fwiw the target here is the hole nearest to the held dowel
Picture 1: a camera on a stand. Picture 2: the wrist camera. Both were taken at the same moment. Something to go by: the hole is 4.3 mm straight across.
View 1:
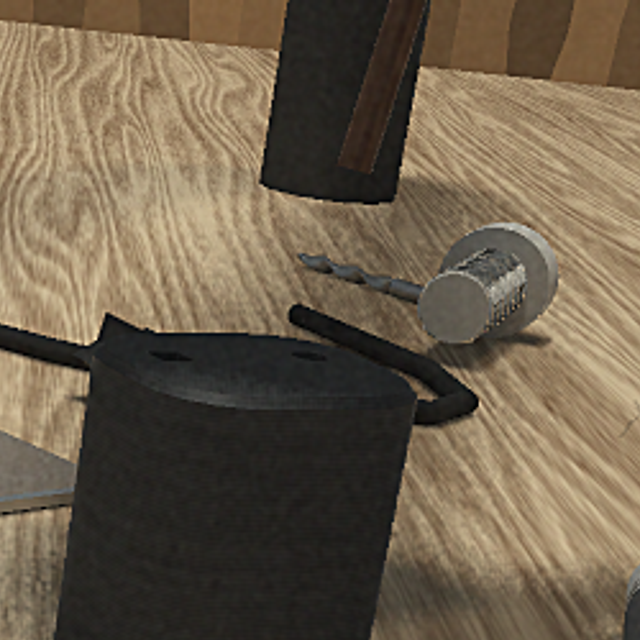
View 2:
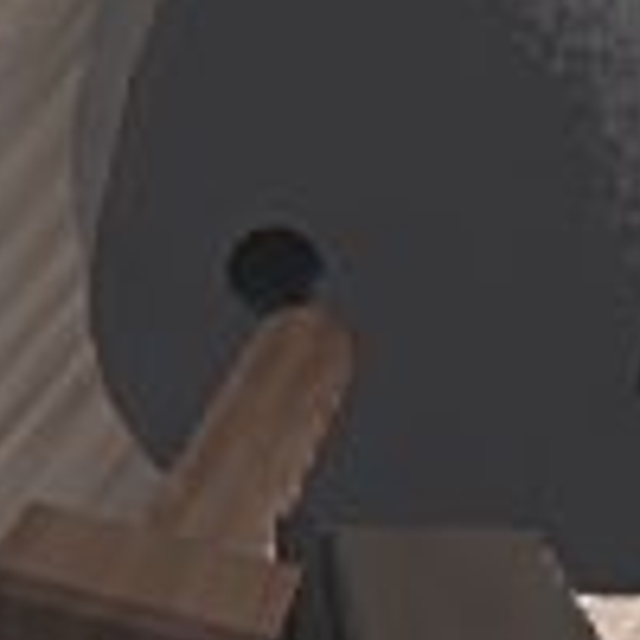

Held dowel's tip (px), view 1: (353, 169)
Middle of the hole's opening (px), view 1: (309, 356)
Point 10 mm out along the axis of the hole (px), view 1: (324, 273)
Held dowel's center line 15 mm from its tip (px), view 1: (396, 39)
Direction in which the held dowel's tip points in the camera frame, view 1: [-0.26, 0.93, 0.26]
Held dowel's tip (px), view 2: (300, 358)
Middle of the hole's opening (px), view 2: (274, 272)
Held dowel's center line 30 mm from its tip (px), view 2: (198, 551)
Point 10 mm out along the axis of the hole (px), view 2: (292, 319)
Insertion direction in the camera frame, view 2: [0.00, -0.12, 0.99]
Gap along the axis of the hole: 22.3 mm
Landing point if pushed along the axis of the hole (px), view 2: (260, 249)
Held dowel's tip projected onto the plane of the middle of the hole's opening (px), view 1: (320, 358)
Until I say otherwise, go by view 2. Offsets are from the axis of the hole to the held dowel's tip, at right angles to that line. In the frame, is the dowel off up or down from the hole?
up
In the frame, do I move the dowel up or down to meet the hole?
down
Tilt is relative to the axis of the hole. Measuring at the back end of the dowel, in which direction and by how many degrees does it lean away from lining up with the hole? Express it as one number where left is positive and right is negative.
+11°
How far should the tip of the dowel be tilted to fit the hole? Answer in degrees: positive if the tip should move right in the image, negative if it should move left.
-11°
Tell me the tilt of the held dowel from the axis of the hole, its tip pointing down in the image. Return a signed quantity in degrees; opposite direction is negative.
1
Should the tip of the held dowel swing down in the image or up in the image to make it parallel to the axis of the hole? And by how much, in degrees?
Up, 1 degree
